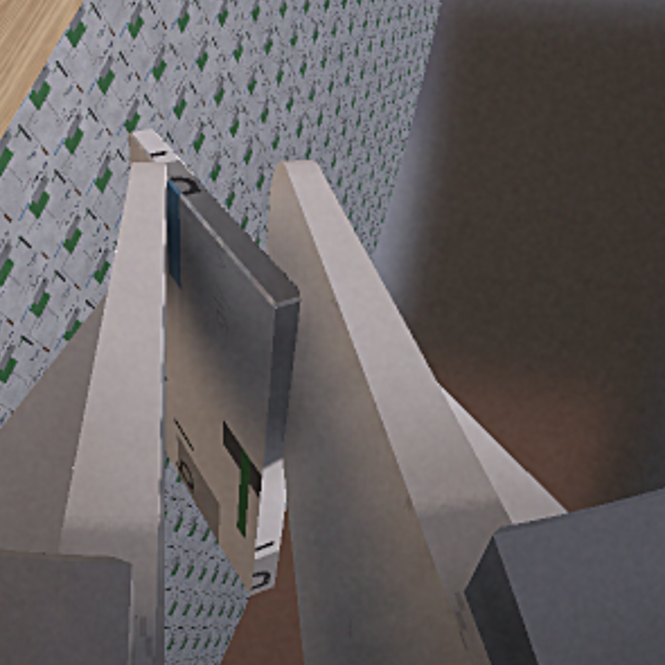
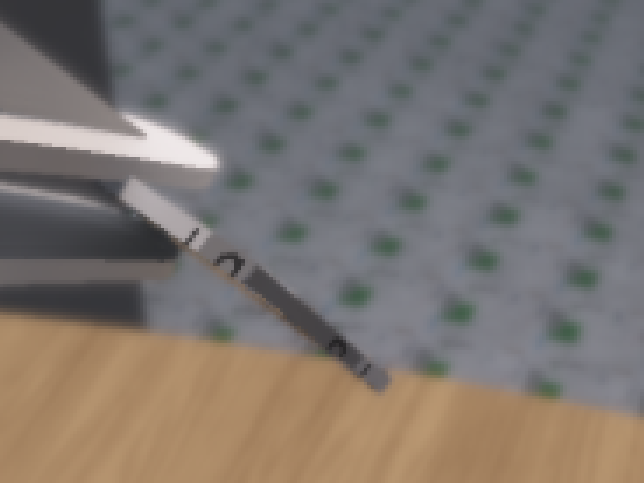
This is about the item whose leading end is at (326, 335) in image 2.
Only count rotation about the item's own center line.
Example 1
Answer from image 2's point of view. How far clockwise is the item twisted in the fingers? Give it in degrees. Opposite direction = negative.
22

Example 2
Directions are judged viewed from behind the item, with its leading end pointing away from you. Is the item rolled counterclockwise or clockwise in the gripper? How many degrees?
22° counterclockwise

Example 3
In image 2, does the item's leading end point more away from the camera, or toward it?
toward
